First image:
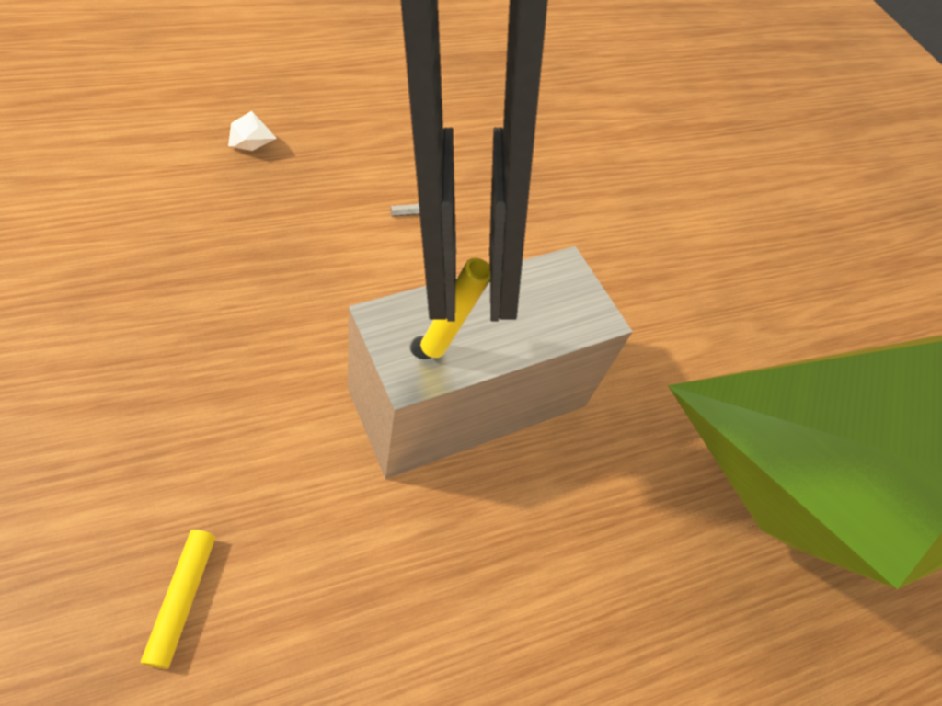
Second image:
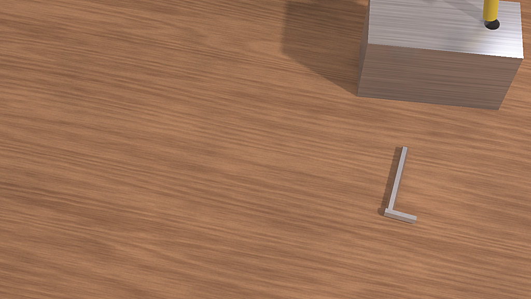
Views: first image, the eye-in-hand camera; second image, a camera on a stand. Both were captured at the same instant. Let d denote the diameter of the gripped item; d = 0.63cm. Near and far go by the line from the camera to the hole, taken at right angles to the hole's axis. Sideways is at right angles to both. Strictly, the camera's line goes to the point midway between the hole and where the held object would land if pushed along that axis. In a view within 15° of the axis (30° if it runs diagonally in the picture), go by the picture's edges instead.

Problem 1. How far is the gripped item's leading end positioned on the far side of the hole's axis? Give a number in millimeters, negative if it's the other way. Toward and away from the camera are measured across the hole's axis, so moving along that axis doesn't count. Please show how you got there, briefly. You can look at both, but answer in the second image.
The second image: tip at (489, 16), hole at (491, 23)
The first image: tip at (433, 346), hole at (424, 347)
Let g be the gap along the axis, d the offset away from the second image's camera, and s the offset to the right in the second image
s ≈ -1.9 mm
In the second image it looks 2.7 mm out along the axis: 0.66 g + 0.75 d = 2.7
In the first image it looks 0.6 mm out along the axis: 0.55 g - 0.81 d - 0.19 s = 0.6
Solving: g = 2.5 mm, d = 1.4 mm
So: 1.4
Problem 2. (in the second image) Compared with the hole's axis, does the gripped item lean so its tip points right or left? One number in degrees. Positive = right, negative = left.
11
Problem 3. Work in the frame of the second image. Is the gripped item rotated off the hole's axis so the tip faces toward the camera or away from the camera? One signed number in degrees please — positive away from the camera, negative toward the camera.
-2
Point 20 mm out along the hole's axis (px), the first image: (432, 298)
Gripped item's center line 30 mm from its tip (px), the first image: (477, 272)
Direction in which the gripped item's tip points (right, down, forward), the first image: [-0.35, 0.51, 0.79]
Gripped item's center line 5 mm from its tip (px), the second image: (490, 8)
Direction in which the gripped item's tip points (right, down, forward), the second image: [0.15, 0.58, 0.80]
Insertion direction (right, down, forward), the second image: [-0.02, 0.50, 0.87]
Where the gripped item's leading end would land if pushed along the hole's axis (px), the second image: (488, 19)
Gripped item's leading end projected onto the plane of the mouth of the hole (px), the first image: (432, 352)
